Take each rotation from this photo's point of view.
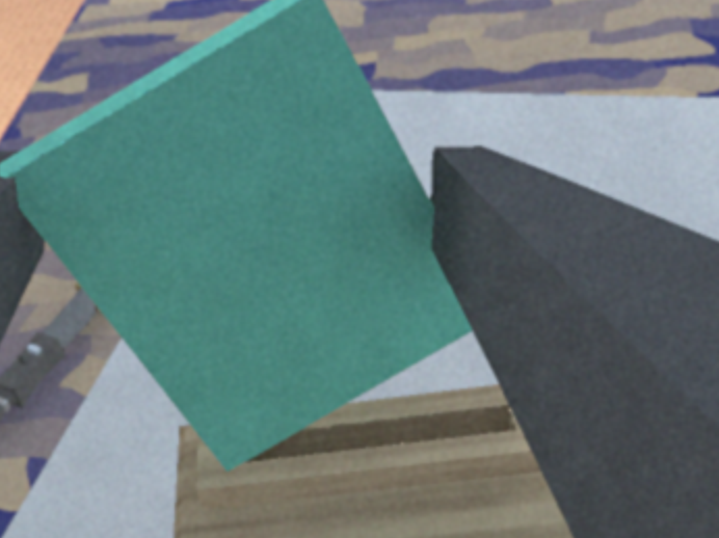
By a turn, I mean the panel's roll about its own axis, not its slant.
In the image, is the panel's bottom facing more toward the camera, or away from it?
away

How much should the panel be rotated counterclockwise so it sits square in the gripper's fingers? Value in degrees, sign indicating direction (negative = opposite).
-14
